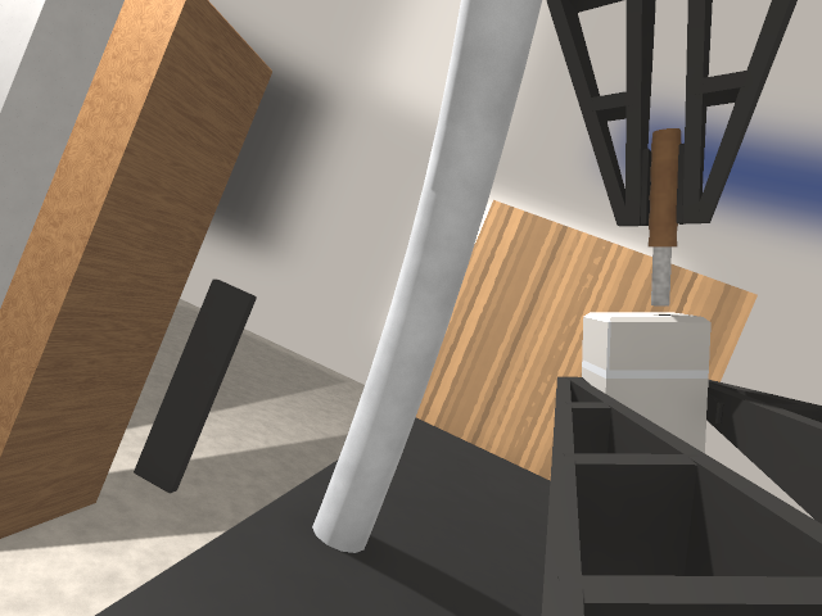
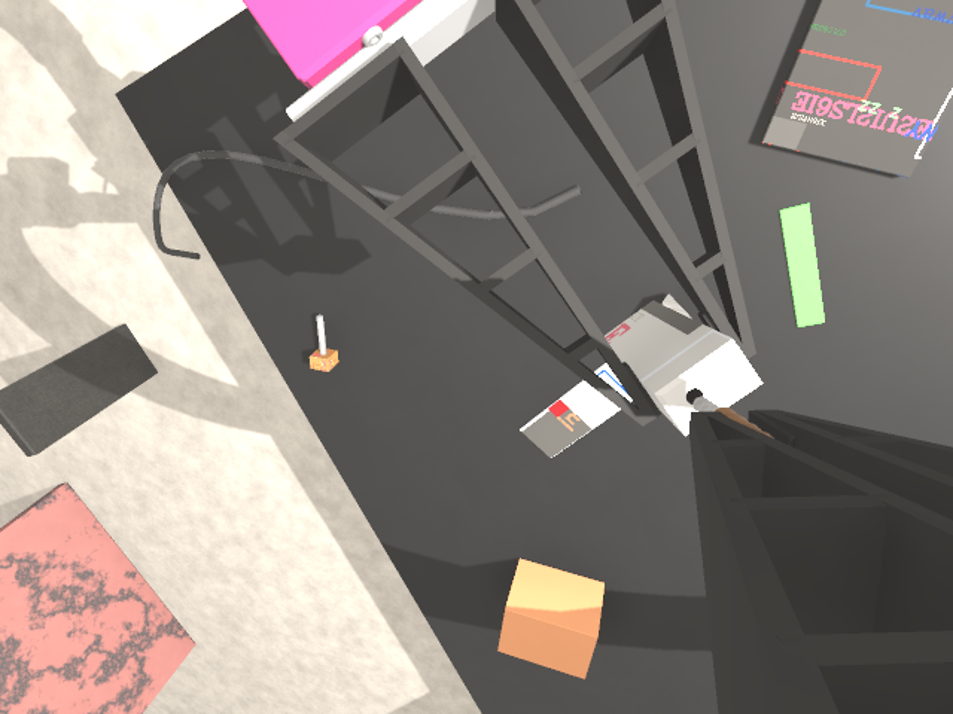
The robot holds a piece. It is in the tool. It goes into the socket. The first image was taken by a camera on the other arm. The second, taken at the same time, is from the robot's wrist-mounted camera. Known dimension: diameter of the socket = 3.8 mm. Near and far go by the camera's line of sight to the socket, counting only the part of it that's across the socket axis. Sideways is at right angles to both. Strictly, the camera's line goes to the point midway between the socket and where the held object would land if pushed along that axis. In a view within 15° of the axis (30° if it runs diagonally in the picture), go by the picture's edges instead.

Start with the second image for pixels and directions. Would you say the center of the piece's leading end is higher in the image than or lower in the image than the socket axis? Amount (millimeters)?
Lower, 1.1 mm
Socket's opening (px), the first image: (662, 314)
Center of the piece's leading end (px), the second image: (700, 404)
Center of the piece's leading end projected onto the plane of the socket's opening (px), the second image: (697, 401)
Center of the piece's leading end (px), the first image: (660, 305)
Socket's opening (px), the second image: (694, 396)
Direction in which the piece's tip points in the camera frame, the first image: [0.01, 0.99, 0.10]
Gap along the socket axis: 1.9 mm
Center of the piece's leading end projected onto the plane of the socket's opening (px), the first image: (659, 314)
